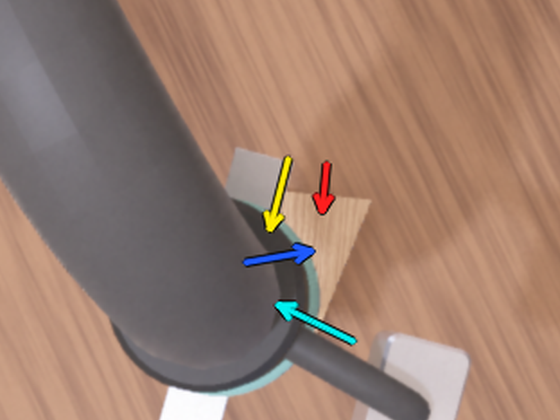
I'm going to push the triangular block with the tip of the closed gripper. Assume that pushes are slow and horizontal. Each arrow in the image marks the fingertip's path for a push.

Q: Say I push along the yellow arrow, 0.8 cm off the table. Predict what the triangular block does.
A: It slides, and turns counterclockwise by about 25° (seen from above).
